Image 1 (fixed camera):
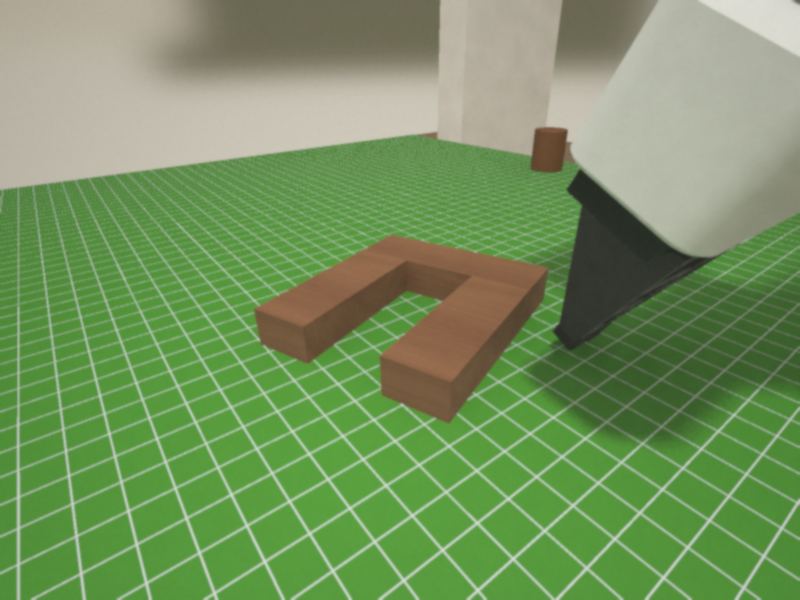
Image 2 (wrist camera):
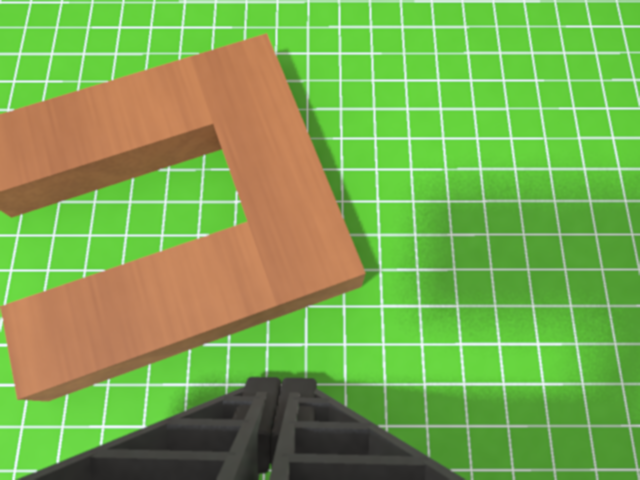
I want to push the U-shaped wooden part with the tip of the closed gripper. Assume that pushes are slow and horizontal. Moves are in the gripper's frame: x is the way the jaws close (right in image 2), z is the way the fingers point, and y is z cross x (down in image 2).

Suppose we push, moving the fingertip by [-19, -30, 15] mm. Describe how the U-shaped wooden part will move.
It slides along with almost no turn.
